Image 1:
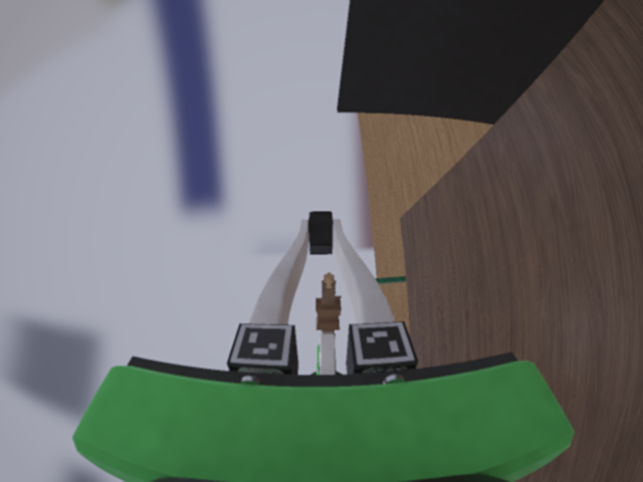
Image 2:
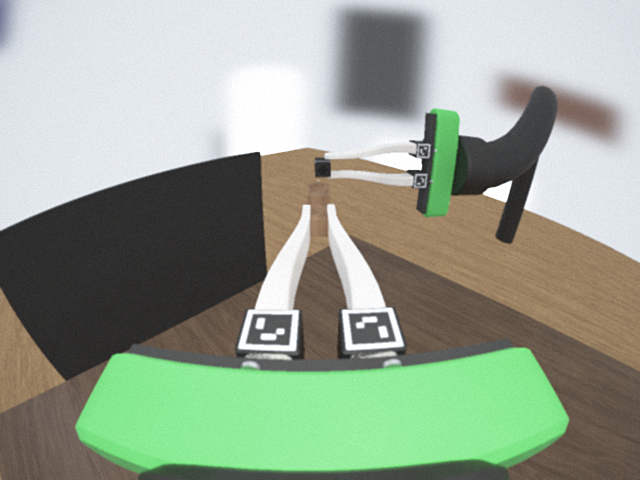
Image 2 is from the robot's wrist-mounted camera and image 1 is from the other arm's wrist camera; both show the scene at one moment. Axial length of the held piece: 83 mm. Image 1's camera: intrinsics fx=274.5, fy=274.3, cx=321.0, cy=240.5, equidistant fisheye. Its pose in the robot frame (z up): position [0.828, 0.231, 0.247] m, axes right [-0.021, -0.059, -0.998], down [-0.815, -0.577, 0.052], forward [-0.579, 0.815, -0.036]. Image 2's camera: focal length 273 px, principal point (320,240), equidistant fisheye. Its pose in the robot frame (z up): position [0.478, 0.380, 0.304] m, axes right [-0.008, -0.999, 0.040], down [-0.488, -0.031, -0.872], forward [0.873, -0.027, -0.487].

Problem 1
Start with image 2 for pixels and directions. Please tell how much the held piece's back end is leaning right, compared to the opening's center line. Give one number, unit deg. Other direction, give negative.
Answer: 0.0
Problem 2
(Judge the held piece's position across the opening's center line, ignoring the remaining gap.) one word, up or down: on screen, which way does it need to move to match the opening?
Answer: up
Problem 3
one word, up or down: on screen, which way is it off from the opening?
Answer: down
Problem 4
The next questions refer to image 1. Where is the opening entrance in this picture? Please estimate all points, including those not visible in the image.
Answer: (321,247)
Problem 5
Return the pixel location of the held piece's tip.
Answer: (328,275)
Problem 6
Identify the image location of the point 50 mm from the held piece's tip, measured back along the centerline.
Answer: (328,318)
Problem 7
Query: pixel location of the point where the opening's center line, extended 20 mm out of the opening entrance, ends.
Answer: (321,270)
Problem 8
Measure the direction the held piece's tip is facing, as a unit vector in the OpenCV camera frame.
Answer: [0.00, -0.82, -0.58]
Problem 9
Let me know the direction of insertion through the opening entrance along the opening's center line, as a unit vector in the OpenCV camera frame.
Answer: [-0.01, -0.82, -0.58]
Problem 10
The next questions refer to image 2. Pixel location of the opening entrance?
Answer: (322,169)
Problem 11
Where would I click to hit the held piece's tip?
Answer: (318,184)
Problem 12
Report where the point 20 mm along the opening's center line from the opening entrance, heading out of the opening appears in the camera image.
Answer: (323,175)
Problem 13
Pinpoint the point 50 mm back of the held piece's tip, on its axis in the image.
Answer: (318,206)
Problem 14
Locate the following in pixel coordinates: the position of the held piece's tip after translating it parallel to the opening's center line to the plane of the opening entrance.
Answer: (318,175)
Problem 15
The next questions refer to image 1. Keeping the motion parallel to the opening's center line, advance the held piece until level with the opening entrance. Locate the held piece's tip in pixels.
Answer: (329,244)
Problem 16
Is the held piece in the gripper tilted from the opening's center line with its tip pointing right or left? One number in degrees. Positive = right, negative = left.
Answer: +0.3
